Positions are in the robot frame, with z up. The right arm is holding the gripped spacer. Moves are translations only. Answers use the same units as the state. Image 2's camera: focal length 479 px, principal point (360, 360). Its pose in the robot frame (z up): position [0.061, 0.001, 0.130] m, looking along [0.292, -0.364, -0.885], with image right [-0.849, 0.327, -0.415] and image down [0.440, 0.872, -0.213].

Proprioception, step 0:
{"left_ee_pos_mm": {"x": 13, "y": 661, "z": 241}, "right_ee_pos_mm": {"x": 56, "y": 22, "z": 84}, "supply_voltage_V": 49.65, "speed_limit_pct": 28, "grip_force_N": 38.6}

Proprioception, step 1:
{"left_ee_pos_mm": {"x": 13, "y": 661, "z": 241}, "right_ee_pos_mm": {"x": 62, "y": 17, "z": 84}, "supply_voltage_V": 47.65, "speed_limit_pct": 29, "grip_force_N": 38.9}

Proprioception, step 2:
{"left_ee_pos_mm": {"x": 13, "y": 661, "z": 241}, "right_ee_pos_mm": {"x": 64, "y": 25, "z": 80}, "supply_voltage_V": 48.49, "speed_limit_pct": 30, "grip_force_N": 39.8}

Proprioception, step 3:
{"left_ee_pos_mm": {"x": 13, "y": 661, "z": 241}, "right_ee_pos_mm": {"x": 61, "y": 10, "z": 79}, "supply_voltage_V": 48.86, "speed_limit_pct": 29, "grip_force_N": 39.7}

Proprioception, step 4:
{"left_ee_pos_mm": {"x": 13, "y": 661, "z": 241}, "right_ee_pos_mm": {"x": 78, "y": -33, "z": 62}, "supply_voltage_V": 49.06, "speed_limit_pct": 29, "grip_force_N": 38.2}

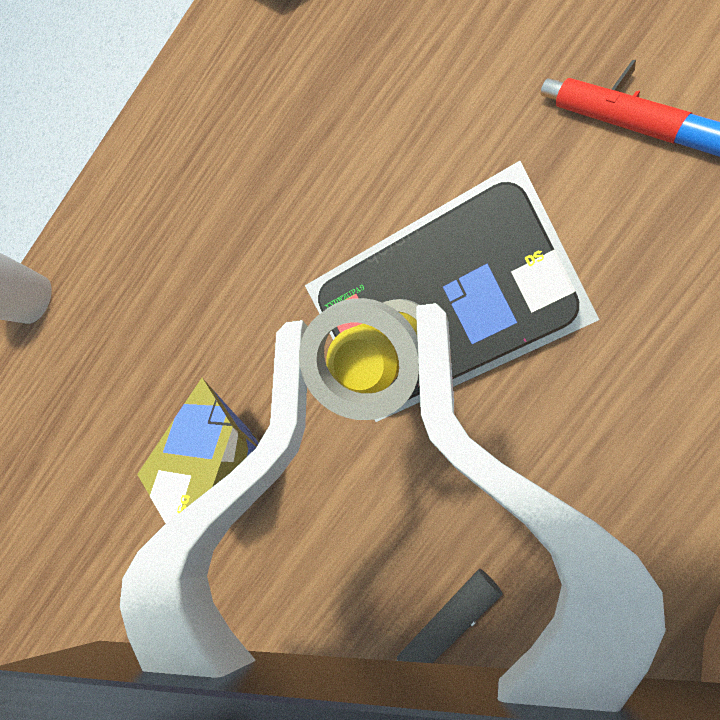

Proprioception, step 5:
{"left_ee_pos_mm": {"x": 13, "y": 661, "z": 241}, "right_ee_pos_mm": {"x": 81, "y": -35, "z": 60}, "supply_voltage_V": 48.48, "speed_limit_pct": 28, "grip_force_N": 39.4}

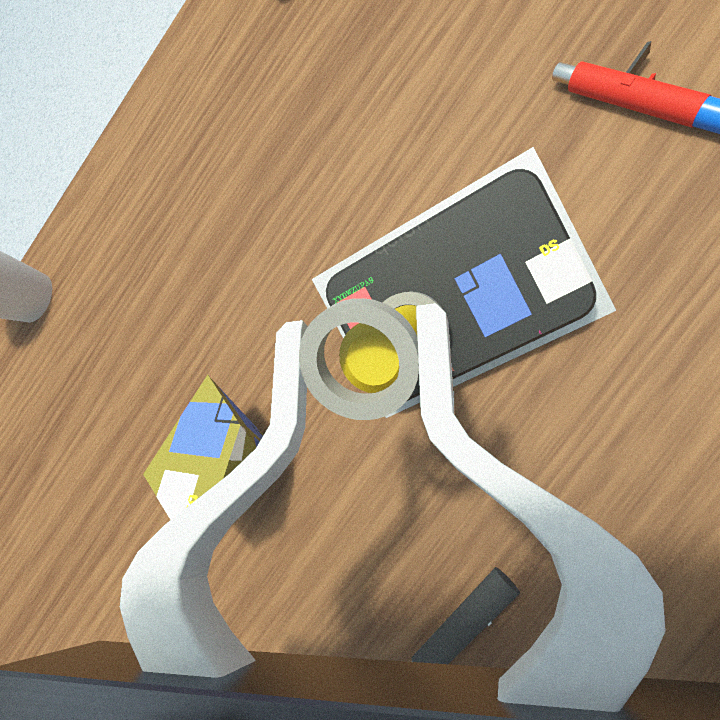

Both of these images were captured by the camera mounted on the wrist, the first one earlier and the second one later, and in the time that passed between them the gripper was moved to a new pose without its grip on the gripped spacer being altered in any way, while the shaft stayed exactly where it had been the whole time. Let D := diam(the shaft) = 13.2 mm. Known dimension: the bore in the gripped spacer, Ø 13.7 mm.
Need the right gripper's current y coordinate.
-35
